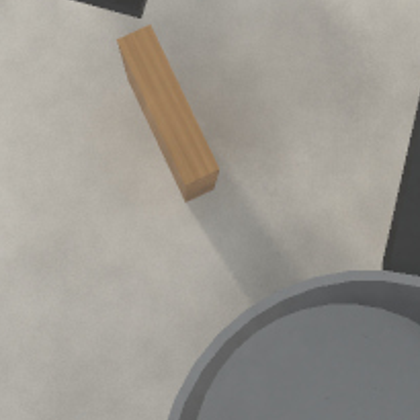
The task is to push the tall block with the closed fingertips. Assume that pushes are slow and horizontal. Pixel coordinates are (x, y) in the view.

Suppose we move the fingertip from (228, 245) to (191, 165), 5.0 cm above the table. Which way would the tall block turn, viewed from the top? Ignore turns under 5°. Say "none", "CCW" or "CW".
none
